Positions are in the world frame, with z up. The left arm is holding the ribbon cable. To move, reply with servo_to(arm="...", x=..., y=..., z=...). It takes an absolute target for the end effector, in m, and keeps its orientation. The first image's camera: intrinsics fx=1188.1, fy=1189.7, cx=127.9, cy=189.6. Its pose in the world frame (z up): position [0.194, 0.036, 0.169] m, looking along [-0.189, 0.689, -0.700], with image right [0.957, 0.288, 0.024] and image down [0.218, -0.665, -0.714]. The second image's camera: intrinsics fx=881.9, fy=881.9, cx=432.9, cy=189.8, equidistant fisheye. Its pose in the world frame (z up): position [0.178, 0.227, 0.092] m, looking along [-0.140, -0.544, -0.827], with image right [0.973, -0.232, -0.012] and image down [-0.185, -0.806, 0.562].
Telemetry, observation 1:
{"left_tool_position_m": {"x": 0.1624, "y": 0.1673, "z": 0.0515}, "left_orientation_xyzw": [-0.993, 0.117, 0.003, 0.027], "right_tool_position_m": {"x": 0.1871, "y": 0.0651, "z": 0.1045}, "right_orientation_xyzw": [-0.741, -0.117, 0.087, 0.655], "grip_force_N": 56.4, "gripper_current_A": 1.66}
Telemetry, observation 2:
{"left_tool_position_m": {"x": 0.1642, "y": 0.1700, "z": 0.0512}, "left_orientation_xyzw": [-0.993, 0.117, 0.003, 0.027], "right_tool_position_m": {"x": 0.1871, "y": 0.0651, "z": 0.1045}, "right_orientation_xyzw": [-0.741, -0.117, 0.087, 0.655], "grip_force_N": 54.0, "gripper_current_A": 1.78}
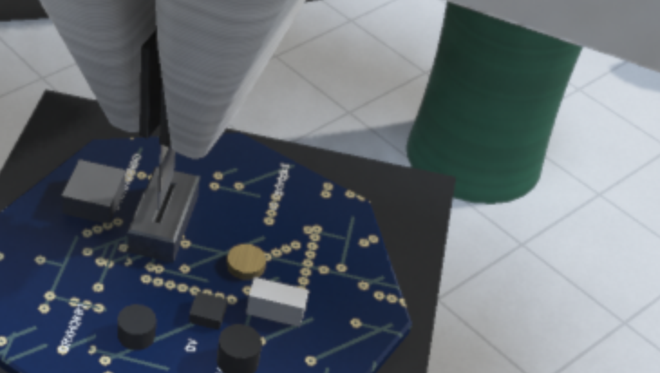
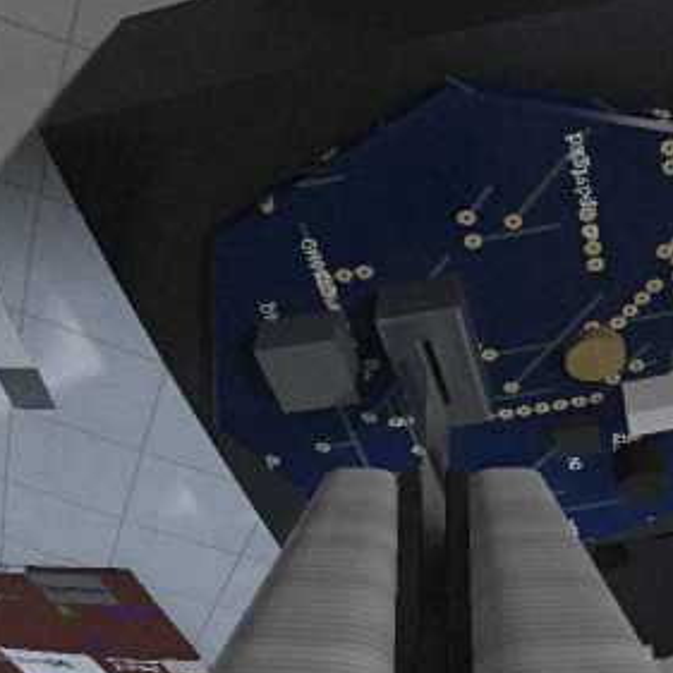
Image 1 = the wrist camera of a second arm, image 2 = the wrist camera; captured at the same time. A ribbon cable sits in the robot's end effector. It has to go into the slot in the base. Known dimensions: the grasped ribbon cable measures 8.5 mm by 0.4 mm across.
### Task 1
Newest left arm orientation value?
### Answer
[-0.993, 0.117, 0.003, 0.027]

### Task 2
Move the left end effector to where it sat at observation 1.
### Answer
servo_to(arm="left", x=0.1624, y=0.1673, z=0.0515)

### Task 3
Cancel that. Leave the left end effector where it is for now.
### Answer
servo_to(arm="left", x=0.1642, y=0.1700, z=0.0512)

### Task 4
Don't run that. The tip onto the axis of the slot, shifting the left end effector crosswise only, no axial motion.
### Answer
servo_to(arm="left", x=0.1642, y=0.1700, z=0.0512)
